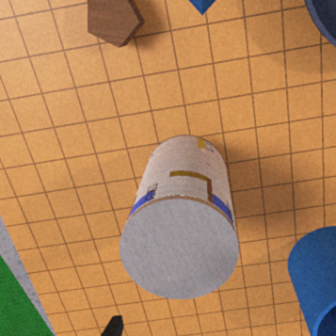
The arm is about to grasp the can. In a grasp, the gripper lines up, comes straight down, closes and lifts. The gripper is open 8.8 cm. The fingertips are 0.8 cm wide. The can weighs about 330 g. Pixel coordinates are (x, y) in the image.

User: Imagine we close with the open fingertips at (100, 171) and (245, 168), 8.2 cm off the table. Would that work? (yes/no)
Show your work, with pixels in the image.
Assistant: Way in: clear.
The fingers overlap it by 4.0 cm from their tips.
They meet a corner or a slope.
That's too steep for friction to hold.
Answer: no
